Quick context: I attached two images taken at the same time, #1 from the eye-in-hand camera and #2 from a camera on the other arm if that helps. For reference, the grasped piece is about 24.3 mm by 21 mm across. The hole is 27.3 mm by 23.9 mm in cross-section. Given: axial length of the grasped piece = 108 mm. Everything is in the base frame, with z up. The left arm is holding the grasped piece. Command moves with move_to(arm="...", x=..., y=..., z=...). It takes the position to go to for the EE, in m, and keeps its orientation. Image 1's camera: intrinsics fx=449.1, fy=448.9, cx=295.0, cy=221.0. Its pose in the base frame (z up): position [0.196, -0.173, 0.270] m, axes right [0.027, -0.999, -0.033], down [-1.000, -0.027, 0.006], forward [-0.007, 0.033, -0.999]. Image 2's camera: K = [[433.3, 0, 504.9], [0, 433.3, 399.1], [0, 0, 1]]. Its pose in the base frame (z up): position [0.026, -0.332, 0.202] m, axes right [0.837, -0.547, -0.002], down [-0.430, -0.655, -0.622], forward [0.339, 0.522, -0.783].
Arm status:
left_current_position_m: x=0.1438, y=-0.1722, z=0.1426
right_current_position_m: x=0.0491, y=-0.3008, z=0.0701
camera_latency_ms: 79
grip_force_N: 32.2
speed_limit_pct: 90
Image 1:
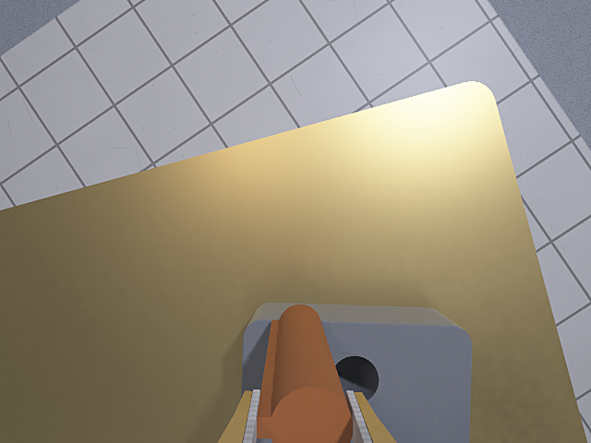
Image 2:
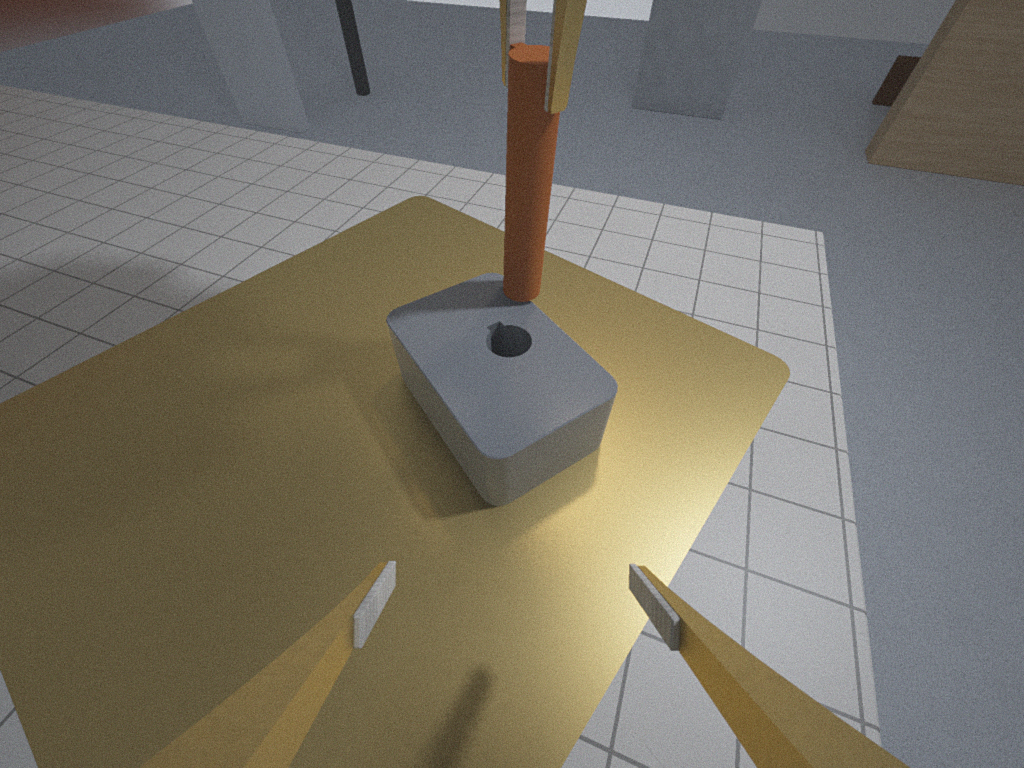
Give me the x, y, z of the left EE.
x=0.1438, y=-0.1722, z=0.1426
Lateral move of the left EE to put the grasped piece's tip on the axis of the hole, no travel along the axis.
move_to(arm="left", x=0.1169, y=-0.2001, z=0.1426)
